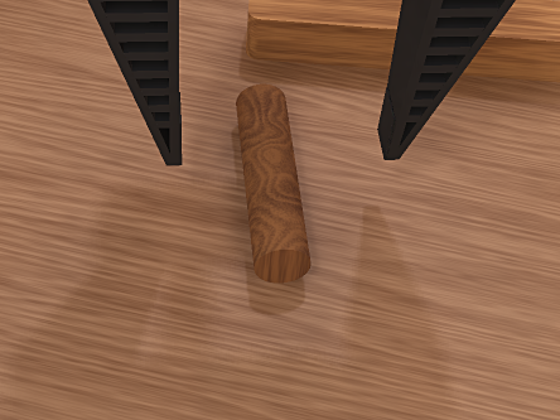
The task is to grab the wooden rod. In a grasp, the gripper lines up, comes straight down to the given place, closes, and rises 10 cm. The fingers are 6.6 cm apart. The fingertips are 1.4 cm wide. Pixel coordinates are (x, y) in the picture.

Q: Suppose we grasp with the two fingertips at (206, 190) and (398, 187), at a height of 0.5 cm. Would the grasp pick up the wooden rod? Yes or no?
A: Yes
